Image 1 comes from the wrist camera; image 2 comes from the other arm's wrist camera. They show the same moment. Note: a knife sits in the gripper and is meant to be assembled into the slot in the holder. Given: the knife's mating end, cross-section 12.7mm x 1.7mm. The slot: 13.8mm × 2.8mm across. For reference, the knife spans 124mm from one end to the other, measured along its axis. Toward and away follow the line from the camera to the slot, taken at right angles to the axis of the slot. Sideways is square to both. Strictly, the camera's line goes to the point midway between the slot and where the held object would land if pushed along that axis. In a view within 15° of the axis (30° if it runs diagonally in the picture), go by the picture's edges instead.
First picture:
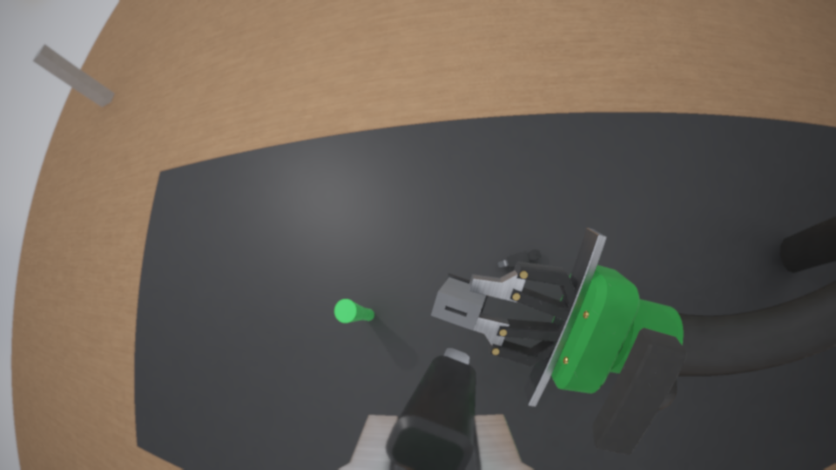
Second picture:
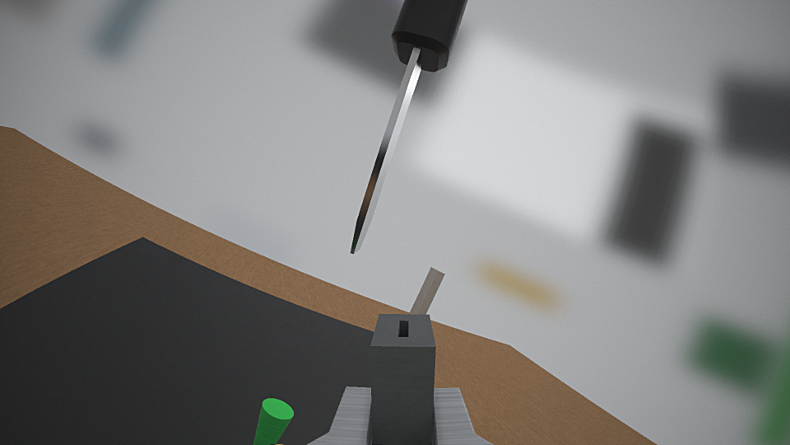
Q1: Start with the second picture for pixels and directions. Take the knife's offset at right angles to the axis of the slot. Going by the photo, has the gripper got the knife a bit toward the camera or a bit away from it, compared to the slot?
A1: A bit toward the camera, 9 mm.

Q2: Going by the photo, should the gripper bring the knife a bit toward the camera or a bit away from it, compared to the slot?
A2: A bit away from the camera, 9 mm.

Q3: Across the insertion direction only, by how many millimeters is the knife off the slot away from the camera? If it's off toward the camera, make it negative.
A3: -9 mm

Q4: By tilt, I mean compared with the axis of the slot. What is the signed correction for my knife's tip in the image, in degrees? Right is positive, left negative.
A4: 17°

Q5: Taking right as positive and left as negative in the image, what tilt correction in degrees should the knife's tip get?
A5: 17°

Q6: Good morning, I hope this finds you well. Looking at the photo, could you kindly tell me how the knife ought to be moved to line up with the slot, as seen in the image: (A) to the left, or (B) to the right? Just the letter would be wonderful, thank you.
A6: B

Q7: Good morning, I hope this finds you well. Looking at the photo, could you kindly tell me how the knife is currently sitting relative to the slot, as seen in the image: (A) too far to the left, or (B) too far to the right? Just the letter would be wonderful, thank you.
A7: A

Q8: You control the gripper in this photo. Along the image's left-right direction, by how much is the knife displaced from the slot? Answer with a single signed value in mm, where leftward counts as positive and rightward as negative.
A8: +13 mm

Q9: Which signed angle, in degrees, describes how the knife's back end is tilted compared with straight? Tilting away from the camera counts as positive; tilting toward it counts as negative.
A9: -4°

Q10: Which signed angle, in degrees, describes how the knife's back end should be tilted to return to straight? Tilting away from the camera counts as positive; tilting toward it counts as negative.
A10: +4°

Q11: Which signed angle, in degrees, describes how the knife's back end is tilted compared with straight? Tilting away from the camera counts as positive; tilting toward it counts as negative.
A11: -4°
